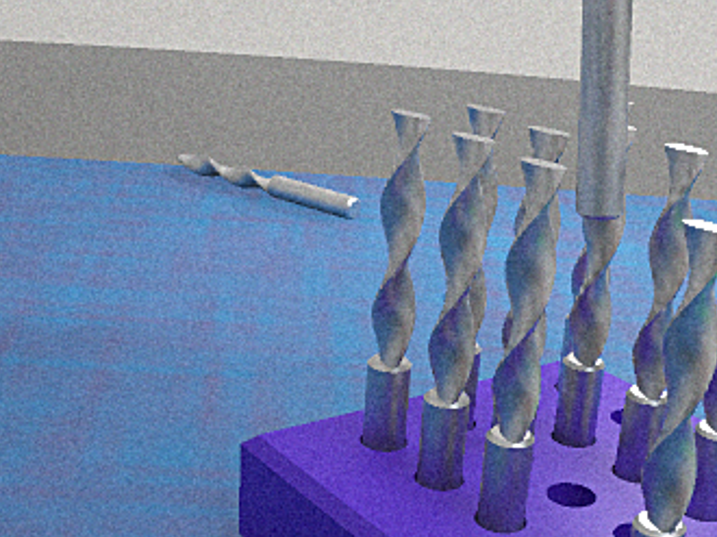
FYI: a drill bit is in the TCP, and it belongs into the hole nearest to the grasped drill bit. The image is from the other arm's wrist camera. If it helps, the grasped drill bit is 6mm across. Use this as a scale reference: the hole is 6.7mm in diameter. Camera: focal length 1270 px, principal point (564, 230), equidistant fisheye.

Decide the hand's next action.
Swing the drill bit's back end 5° to the right and 3° toward the viewer, pivoting on its leading end. Shift the drill bit 1.3 mm to the right and 1.2 mm toward the viewer. Then guide it straight in.
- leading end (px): (599, 215)
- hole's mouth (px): (571, 495)
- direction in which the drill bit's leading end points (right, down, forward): [-0.03, 0.97, 0.24]
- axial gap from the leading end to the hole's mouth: 37.8 mm
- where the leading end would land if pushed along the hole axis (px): (561, 489)
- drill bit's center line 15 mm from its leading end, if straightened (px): (615, 95)
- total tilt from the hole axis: 6°
